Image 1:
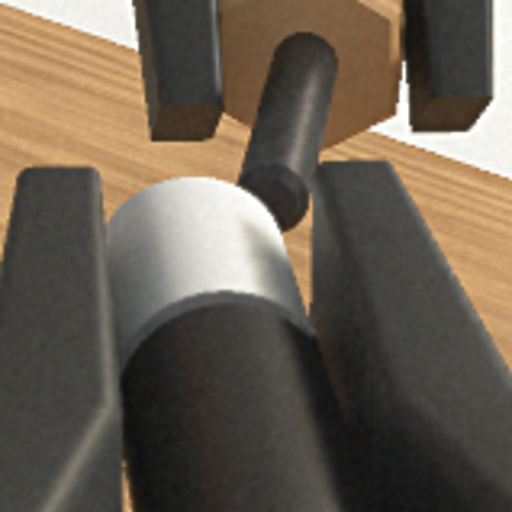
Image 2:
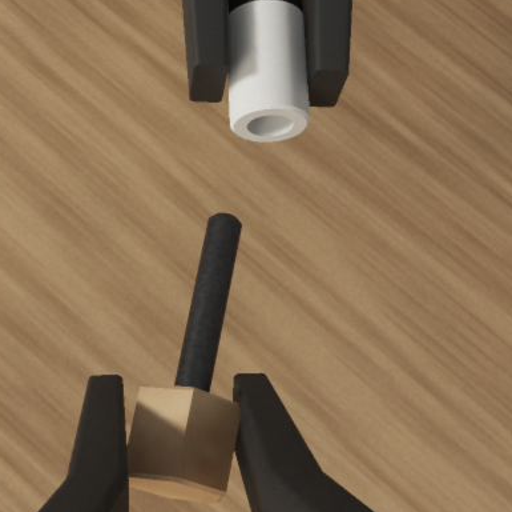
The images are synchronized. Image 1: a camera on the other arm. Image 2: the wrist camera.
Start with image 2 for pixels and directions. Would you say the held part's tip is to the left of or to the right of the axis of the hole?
left

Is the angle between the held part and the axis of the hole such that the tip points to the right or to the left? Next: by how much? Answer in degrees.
right, 12.7°

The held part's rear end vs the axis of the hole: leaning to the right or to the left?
left

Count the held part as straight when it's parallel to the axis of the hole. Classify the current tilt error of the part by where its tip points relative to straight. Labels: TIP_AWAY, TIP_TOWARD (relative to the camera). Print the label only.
TIP_AWAY

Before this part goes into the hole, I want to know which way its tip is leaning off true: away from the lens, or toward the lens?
Away from the lens

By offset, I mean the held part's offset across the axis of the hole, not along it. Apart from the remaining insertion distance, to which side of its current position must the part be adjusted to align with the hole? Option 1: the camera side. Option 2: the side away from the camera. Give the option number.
1

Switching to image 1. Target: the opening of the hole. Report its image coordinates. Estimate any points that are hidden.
x=188, y=264

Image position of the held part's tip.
x=270, y=203

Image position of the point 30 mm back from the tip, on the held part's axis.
x=313, y=28

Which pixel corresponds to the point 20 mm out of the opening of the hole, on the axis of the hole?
x=153, y=126

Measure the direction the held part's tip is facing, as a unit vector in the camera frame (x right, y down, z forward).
[-0.09, 0.34, -0.93]

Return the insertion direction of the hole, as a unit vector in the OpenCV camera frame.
[0.14, 0.34, -0.93]

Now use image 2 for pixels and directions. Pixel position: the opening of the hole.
x=270, y=125

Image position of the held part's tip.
x=226, y=217

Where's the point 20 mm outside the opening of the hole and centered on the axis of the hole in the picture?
x=278, y=280

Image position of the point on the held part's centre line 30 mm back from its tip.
x=178, y=457

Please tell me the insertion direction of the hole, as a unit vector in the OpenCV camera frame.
[-0.03, -0.97, 0.25]

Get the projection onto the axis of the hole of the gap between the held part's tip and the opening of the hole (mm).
11 mm

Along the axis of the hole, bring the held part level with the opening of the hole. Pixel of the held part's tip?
x=222, y=131

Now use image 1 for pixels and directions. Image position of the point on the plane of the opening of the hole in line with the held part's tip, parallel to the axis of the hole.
x=299, y=287
